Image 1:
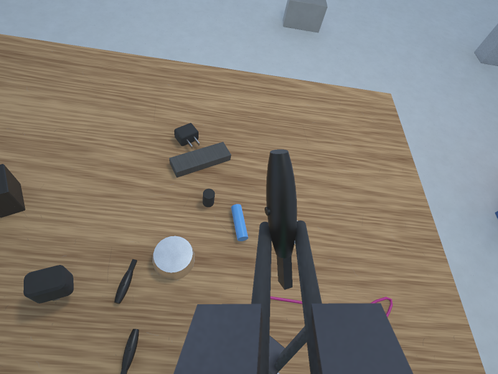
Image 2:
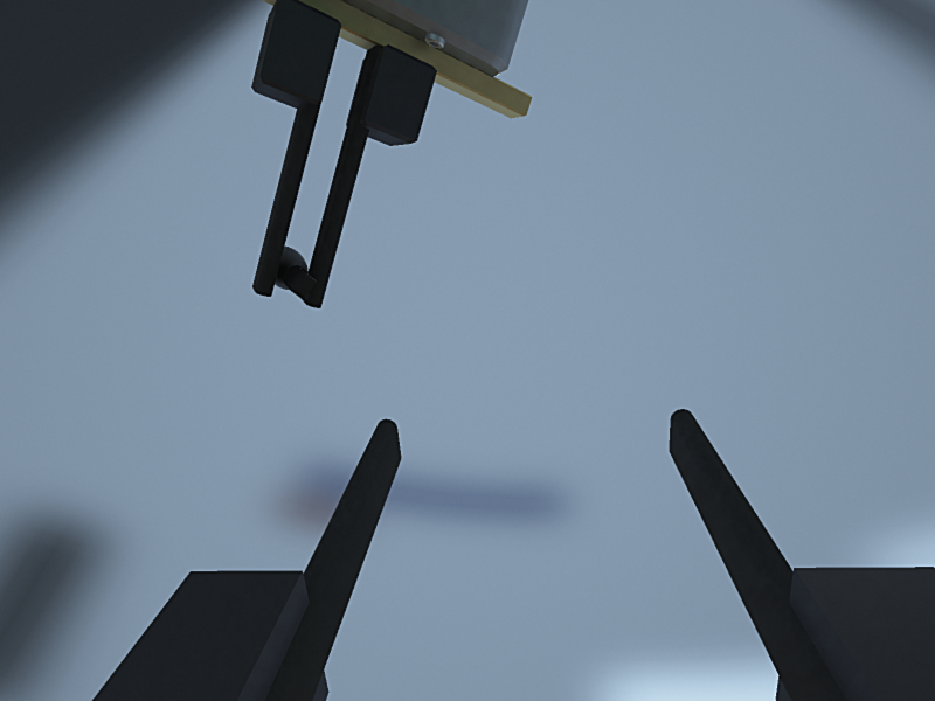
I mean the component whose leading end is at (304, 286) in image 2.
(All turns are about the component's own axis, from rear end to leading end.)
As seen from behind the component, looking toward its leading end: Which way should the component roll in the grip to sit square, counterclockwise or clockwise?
Clockwise
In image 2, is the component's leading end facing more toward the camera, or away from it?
Toward
